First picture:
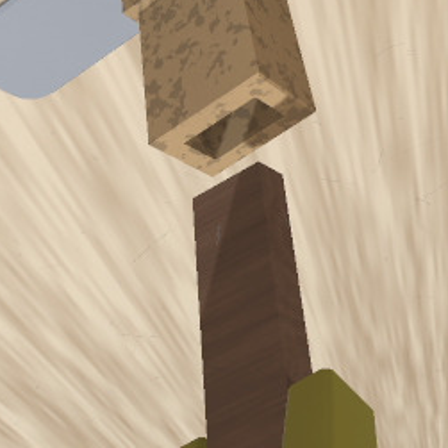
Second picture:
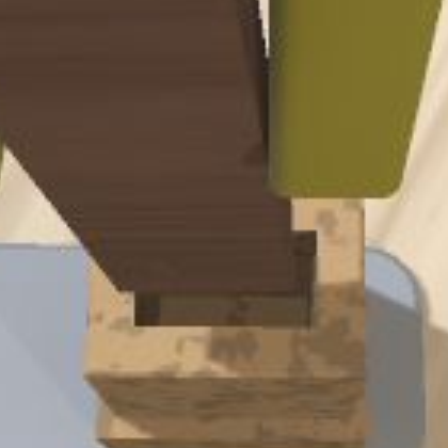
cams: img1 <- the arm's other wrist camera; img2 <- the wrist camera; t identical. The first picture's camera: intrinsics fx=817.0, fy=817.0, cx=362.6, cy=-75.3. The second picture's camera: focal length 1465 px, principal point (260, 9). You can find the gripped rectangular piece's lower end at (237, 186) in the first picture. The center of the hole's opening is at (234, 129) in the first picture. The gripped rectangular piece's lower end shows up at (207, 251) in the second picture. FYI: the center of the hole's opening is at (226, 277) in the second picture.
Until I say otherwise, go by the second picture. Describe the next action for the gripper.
Swing the gripped rectangular piece's back end 4 degrees right, pivoting on its tip. Move the gripped rectangular piece 1.3 mm right. Then slide it straight in.

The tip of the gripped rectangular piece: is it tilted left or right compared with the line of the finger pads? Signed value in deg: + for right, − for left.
4
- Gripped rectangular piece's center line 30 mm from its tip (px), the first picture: (259, 395)
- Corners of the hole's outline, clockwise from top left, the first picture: (183, 143), (255, 96), (284, 115), (215, 160)
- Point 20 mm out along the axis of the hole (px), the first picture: (254, 241)
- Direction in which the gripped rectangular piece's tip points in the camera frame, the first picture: [-0.20, -0.67, 0.71]
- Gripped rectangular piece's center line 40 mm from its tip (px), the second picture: (130, 75)
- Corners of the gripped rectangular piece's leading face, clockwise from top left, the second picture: (122, 213), (293, 211), (293, 291), (119, 293)
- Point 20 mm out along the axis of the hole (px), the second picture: (220, 219)
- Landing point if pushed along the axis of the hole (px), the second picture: (211, 278)
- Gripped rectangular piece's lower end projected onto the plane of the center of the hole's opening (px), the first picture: (228, 133)

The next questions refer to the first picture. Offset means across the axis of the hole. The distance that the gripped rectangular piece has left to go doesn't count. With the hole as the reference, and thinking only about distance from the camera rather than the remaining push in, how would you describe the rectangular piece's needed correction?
Closer to the camera

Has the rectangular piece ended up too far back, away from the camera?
Yes
